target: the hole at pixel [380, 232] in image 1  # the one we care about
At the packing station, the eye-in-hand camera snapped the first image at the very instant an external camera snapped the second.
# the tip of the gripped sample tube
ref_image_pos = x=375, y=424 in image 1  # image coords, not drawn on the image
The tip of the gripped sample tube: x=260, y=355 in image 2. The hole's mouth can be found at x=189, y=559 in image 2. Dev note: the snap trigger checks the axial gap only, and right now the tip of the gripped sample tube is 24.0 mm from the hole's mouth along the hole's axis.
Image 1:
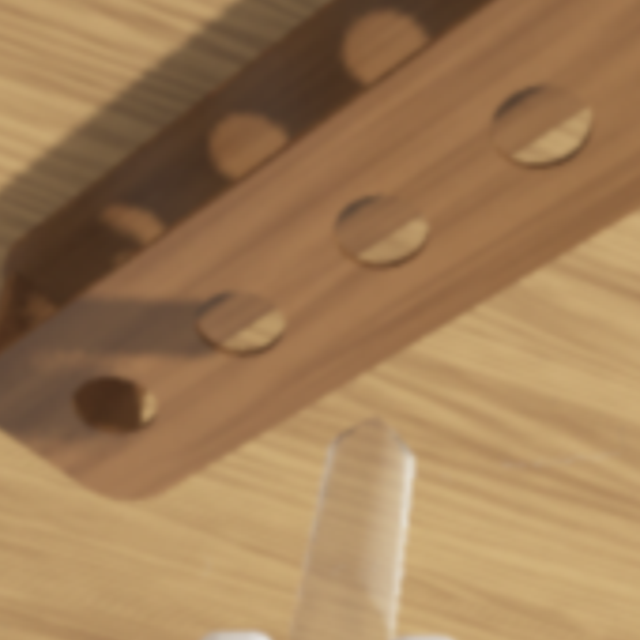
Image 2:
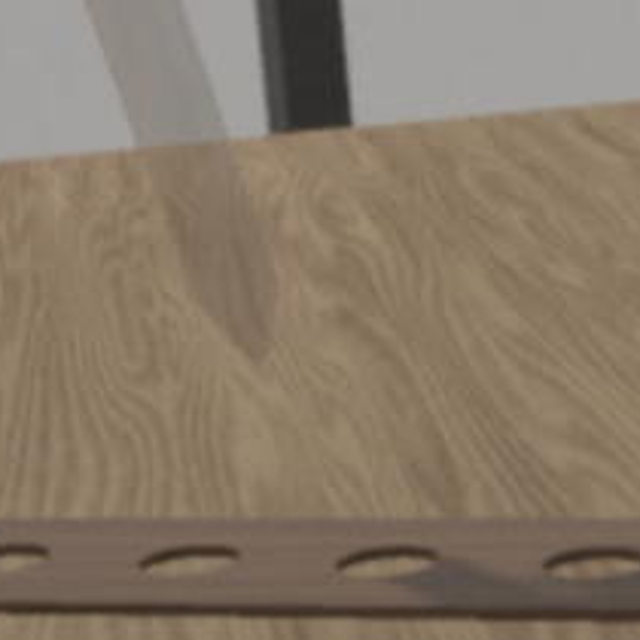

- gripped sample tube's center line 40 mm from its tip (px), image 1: x=345, y=612
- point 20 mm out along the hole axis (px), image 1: x=381, y=333
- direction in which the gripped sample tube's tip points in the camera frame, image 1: [0.10, -0.47, 0.88]
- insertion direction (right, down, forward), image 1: [0.01, -0.70, 0.71]
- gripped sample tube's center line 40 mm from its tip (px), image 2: x=155, y=61
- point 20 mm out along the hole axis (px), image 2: x=171, y=404
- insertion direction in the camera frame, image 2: [0.08, 0.95, 0.29]
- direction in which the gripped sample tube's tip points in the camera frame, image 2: [0.26, 0.83, 0.50]
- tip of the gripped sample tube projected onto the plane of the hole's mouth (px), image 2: x=279, y=539
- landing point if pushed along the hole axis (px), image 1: x=375, y=302
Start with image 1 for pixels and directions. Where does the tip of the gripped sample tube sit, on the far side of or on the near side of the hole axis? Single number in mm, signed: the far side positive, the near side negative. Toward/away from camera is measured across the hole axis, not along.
12.7
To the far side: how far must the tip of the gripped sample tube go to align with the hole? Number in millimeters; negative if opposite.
-12.7
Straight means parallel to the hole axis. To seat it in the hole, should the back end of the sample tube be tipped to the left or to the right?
right
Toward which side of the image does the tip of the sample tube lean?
Right
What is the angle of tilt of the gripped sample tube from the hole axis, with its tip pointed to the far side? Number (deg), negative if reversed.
17
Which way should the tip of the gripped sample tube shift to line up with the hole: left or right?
right
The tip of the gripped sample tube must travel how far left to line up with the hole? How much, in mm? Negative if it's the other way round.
-0.9
